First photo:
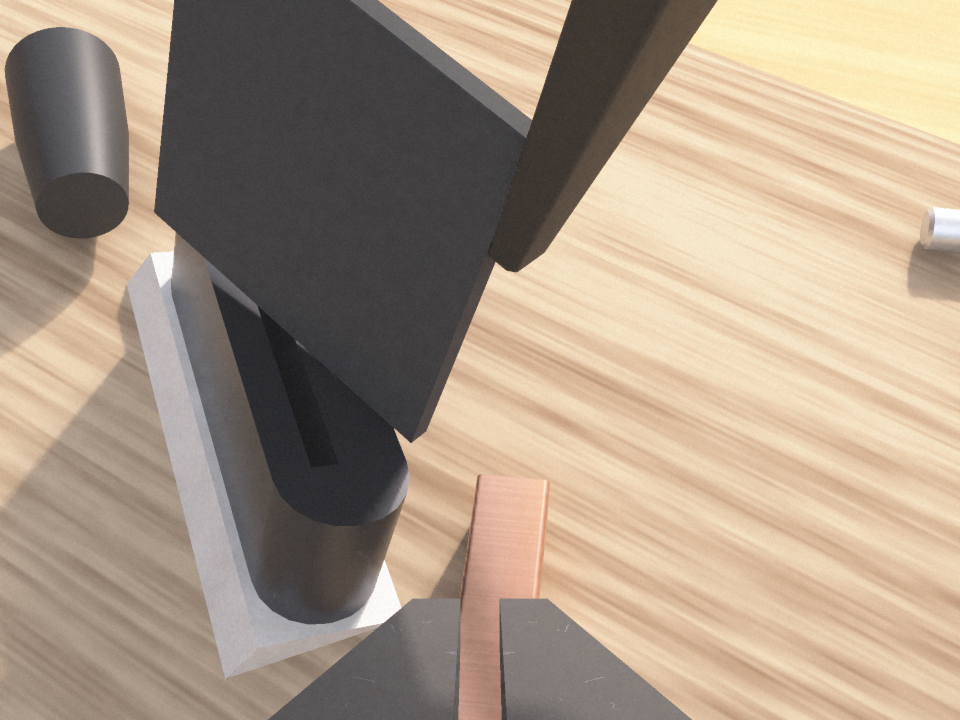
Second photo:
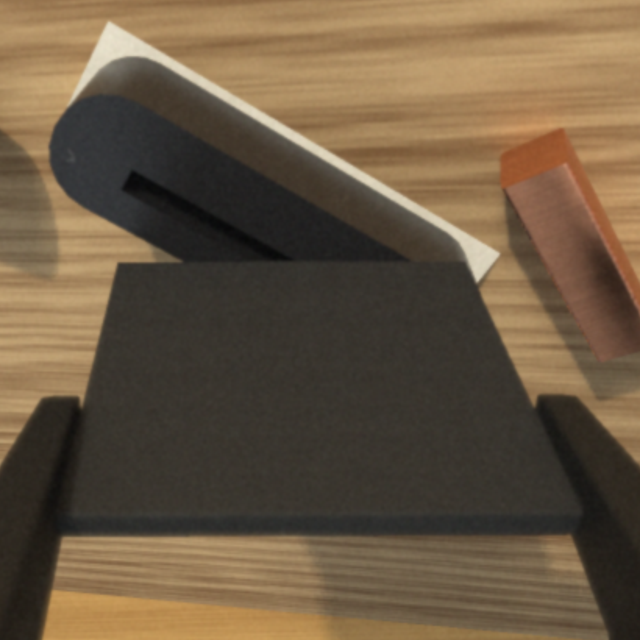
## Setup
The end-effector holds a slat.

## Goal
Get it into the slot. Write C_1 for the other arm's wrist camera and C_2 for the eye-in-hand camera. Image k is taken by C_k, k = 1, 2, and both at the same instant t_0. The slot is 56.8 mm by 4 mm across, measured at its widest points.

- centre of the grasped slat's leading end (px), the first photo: (285, 319)
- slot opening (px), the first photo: (275, 320)
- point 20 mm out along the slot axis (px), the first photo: (293, 223)
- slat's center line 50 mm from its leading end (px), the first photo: (345, 58)
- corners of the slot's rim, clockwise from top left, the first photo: (221, 199), (245, 197), (338, 463), (311, 467)
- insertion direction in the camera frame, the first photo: [-0.24, 0.67, 0.70]
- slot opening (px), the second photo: (279, 265)
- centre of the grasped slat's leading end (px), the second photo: (291, 270)
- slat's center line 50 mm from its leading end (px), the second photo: (313, 471)
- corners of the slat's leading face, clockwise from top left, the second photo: (117, 261), (464, 260), (462, 279), (119, 280)
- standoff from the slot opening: 1.9 mm
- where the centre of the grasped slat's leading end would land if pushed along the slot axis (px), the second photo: (291, 265)
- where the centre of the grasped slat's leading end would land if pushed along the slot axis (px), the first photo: (283, 327)
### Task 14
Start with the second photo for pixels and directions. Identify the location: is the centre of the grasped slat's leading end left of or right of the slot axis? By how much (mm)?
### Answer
right, 1.9 mm
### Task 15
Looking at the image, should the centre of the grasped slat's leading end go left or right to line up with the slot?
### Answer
left
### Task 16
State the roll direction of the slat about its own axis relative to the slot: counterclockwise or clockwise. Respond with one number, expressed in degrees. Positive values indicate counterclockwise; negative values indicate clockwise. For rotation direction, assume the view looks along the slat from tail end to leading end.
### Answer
30
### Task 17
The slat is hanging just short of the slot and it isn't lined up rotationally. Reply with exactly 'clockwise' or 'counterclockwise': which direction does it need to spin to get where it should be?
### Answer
clockwise
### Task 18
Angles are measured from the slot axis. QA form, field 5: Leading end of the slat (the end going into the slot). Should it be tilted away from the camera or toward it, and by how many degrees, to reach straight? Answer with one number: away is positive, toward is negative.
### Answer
2°
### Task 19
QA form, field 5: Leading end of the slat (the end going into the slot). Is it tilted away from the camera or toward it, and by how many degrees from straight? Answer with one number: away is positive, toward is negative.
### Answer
-2°
